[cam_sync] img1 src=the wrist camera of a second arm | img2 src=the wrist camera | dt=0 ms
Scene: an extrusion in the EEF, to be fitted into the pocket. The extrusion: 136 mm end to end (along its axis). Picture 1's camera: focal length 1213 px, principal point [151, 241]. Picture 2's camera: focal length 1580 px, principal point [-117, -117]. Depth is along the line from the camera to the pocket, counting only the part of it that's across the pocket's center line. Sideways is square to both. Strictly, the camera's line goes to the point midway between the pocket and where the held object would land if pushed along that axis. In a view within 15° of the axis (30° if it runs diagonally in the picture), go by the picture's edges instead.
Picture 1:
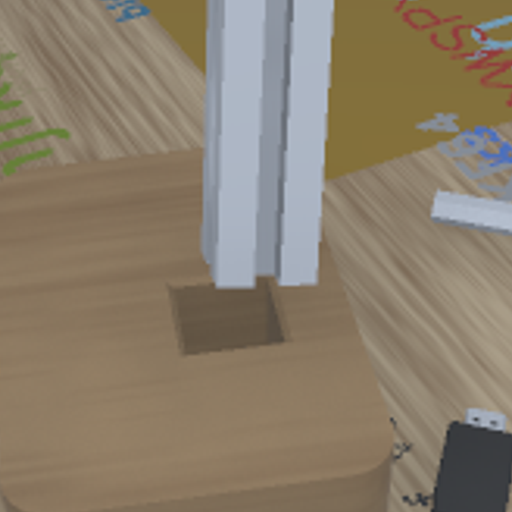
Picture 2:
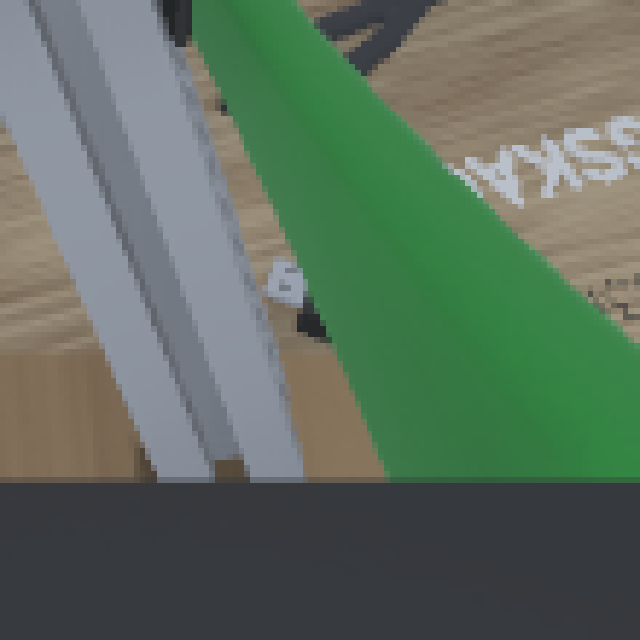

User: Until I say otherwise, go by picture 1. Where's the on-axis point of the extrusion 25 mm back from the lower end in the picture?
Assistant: [262, 148]

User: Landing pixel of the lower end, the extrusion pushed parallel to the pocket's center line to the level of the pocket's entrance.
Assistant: [257, 309]

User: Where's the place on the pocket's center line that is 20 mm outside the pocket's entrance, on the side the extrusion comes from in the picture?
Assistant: [225, 237]

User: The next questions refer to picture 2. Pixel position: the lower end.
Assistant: [226, 431]

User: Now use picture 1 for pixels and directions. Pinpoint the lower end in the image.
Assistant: [257, 267]

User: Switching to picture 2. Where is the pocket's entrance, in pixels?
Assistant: [214, 505]

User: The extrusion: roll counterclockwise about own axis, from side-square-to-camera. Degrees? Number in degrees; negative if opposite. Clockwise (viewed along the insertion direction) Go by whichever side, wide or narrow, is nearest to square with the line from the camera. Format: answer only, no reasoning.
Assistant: -10

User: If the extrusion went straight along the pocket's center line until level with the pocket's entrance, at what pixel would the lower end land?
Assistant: [214, 466]

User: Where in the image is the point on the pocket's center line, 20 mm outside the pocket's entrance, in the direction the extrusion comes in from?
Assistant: [235, 446]

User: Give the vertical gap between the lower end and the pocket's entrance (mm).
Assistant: 11.9

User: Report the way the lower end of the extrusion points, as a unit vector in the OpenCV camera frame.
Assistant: [0.32, 0.74, 0.59]

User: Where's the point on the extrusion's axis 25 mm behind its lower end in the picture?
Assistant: [192, 337]

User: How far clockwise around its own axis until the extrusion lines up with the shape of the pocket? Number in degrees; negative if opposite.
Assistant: 0

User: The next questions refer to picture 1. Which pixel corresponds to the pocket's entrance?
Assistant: [227, 310]

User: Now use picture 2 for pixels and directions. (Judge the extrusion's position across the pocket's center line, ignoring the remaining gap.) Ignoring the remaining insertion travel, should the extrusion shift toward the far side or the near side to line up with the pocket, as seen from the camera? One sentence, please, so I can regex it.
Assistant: It should shift toward the near side.

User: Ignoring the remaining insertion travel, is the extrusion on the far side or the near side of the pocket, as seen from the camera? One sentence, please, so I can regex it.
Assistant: It is on the far side.

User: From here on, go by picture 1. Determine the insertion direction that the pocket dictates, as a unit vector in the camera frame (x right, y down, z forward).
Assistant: [0.06, 0.76, 0.65]

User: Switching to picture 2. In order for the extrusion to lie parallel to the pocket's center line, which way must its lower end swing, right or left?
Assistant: left

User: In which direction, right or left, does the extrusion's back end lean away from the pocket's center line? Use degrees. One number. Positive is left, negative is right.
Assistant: 20
